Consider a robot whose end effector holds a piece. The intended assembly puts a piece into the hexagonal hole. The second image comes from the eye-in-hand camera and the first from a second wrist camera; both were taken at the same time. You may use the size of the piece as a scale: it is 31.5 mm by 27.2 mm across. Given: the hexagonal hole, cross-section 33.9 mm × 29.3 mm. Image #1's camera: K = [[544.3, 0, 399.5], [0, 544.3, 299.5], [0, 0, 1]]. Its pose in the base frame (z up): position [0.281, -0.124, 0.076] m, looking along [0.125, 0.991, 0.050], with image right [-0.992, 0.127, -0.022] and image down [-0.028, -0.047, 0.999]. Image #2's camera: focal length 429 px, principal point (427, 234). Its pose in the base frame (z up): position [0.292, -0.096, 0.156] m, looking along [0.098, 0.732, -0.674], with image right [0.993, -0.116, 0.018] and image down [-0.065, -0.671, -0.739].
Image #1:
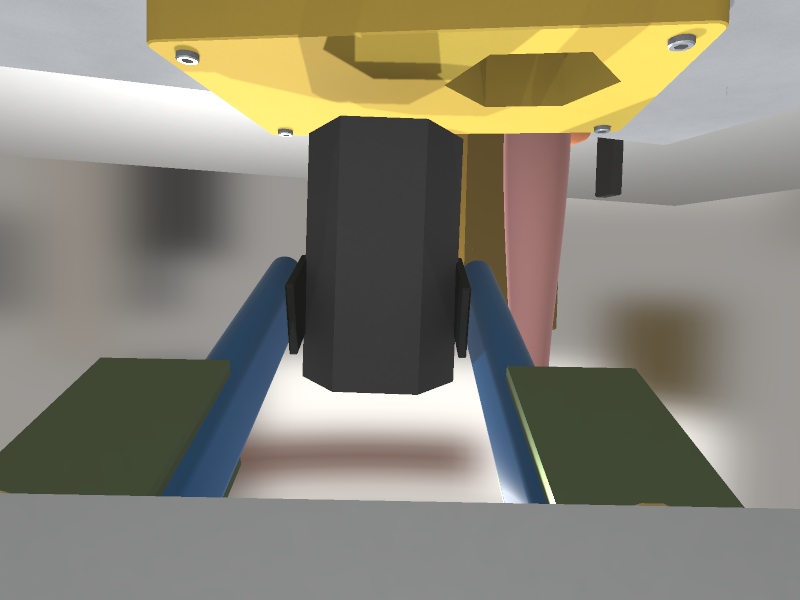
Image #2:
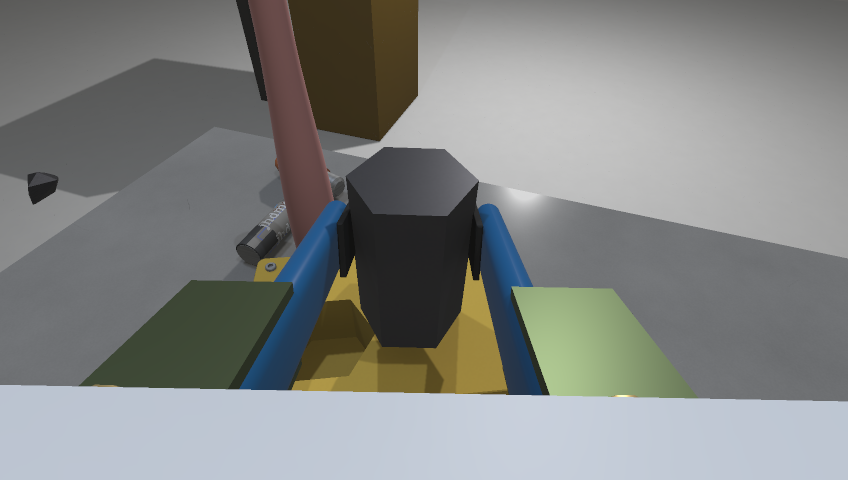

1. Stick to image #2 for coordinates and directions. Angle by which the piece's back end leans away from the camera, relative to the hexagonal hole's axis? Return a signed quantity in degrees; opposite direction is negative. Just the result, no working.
0
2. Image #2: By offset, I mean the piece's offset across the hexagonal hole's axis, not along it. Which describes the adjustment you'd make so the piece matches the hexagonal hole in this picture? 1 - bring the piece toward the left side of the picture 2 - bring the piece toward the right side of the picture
1
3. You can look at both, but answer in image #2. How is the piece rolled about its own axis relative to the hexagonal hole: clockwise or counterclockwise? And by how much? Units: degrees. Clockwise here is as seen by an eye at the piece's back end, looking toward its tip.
Clockwise, 7°
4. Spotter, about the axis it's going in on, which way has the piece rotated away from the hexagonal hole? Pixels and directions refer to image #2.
Clockwise
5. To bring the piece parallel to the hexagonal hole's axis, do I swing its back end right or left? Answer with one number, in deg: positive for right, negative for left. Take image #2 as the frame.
-1
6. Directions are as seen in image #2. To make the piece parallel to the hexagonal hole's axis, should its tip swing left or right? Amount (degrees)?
Right, 1°
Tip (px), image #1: (386, 136)
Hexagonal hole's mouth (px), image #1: (530, 83)
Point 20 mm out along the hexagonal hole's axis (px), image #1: (527, 186)
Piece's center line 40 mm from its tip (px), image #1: (379, 331)
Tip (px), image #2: (410, 309)
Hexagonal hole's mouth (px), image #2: (323, 337)
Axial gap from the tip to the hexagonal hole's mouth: 9.8 mm
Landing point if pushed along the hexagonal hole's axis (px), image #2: (411, 328)
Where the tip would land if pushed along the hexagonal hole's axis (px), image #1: (387, 87)
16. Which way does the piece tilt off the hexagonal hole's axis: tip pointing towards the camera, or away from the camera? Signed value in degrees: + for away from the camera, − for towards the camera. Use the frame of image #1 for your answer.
0
